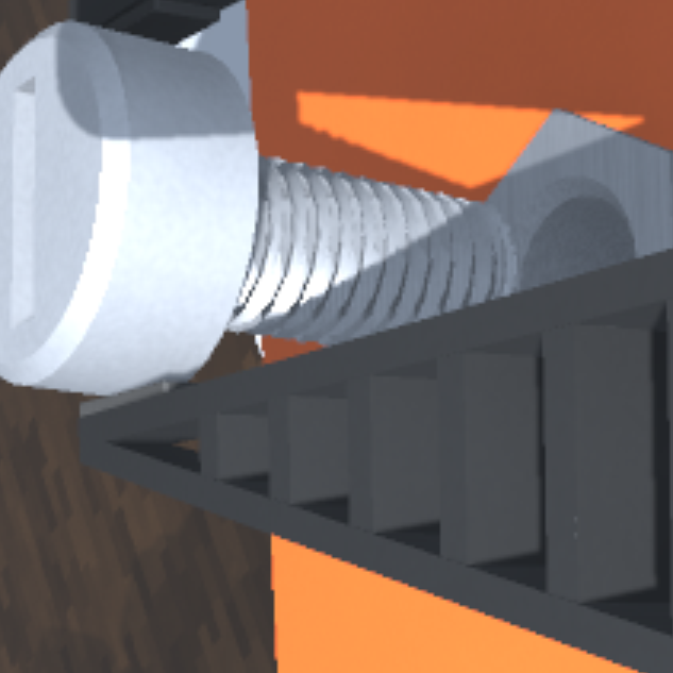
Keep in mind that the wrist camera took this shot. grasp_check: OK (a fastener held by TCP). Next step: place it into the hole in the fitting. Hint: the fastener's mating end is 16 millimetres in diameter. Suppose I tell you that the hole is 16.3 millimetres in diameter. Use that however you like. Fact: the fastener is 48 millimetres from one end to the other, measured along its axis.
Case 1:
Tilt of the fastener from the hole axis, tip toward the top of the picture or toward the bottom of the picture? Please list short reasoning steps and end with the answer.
Tip at [466, 284]
30 mm back along its center line: [206, 236]
If it were straight, that would be at [204, 260]
The difference has a component of 23.7 px toward the top of the picture
At about 11.47 px/mm, that's 23.7 / 11.47 = 2.1 mm
Its back end leans asin(2.1 / 30) = 4° that way, so its tip points toward the bottom of the picture
So: down

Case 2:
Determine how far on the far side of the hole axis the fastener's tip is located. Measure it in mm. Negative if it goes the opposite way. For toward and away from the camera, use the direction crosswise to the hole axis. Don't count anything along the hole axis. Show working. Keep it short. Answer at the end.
Tip at [466, 284], hole at [563, 280]
Gap along the axis ≈ 7.0 mm
Pushed straight in, it lands at [521, 289]
Its miss has a component of 39.5 px to the far side
Scale that way ≈ 6.83 px/mm
Offset = 39.5 / 6.83 = 5.8 mm
So: 5.8

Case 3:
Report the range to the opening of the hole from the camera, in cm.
19.7 cm

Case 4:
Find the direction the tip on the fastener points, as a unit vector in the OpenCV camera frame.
[0.87, 0.03, 0.50]

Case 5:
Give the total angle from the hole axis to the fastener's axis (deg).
4 degrees
